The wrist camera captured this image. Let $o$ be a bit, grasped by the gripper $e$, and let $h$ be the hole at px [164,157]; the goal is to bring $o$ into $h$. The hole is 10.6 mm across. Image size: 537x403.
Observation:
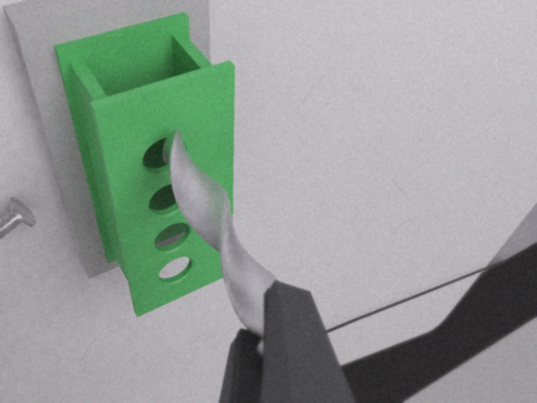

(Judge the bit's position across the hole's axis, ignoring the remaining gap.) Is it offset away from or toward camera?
Toward
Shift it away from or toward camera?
Away
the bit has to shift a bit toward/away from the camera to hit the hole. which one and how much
away, 5 mm
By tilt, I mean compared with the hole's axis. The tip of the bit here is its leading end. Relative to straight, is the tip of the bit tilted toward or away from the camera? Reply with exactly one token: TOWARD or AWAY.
TOWARD
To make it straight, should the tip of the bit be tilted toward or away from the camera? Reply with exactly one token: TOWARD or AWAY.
AWAY
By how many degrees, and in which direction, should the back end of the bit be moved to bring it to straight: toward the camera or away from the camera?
2°, toward the camera
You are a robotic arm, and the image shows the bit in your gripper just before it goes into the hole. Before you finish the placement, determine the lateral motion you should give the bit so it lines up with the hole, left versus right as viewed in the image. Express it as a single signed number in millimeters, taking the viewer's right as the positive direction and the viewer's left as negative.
-3 mm
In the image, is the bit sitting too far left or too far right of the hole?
Right
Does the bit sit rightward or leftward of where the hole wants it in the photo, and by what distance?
Rightward, 3 mm
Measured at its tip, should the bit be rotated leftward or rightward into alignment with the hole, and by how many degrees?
Leftward, 5°
